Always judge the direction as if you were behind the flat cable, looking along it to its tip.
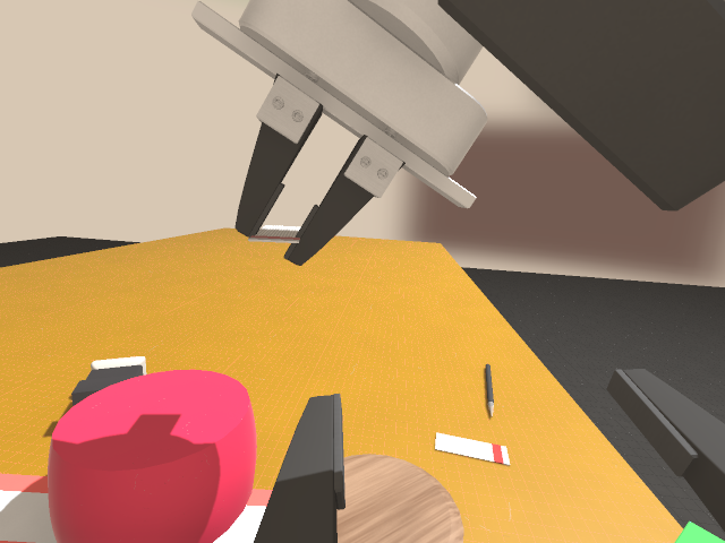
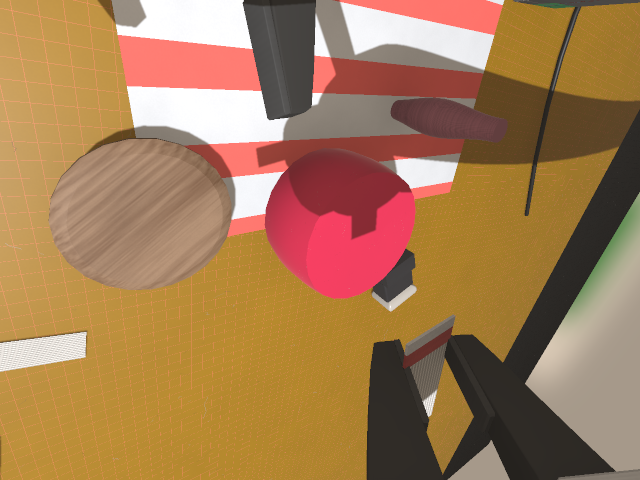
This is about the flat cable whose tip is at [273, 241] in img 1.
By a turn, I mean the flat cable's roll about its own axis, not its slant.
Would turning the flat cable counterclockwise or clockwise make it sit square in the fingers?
counterclockwise
